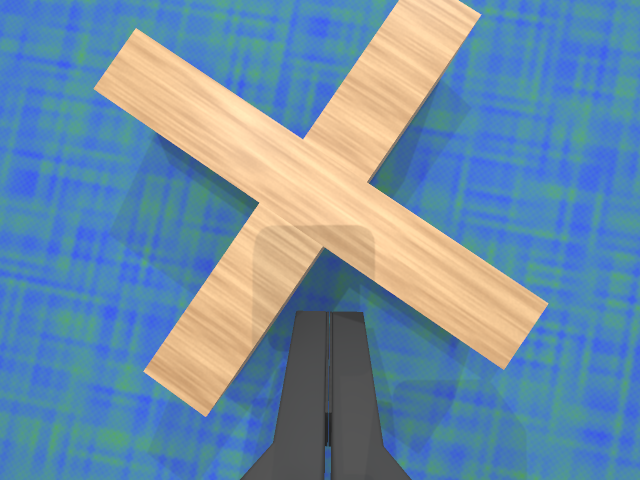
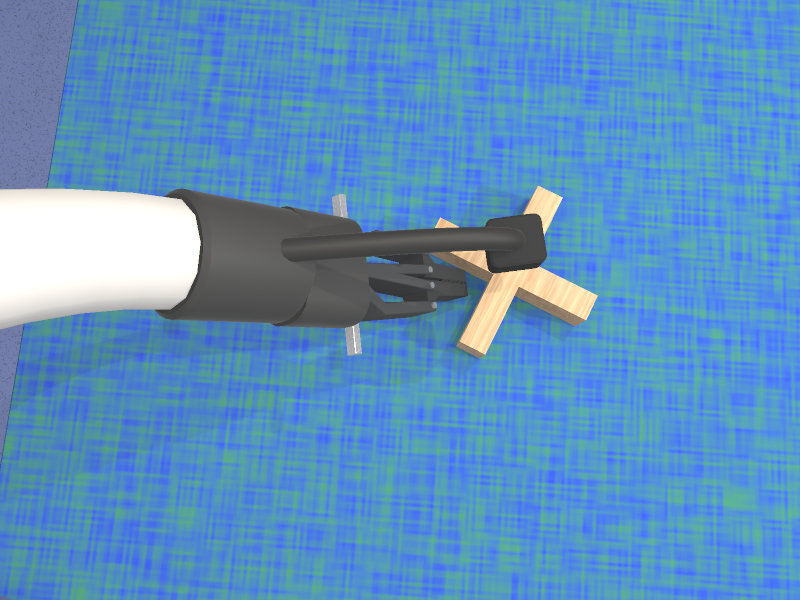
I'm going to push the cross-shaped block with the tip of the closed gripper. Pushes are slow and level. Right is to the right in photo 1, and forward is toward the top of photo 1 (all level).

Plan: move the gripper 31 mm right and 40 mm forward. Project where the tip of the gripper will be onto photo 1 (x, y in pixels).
(422, 213)

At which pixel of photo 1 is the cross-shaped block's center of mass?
(315, 201)

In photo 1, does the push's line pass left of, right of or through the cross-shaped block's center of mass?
Right of it

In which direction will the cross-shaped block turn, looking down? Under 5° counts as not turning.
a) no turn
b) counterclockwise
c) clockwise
b

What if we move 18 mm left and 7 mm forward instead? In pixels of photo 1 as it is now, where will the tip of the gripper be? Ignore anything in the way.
(275, 312)

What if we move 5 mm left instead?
(314, 332)

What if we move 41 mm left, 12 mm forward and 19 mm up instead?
(181, 307)
